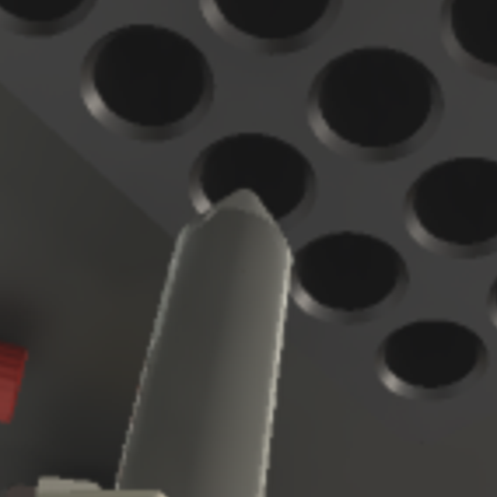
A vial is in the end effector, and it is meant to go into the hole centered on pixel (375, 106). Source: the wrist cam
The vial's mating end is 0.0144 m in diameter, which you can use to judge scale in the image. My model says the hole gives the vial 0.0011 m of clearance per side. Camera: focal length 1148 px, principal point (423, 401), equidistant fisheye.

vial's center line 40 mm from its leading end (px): (204, 408)
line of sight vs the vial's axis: 33.2°
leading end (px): (244, 200)
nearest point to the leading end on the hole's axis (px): (374, 191)

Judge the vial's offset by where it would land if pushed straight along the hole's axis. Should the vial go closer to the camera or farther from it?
Closer

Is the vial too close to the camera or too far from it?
Too far
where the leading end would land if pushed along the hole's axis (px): (257, 115)
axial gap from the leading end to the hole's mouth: 21.2 mm
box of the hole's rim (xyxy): [318, 57, 432, 153]
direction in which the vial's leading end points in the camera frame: [-0.02, -0.67, 0.74]

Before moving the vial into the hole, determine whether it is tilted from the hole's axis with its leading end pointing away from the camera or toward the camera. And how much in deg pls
away, 3.7°

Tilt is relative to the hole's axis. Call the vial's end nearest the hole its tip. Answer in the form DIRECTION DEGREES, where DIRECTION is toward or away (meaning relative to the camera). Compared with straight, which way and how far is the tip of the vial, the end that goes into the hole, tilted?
away 3.7
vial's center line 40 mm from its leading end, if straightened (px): (213, 426)
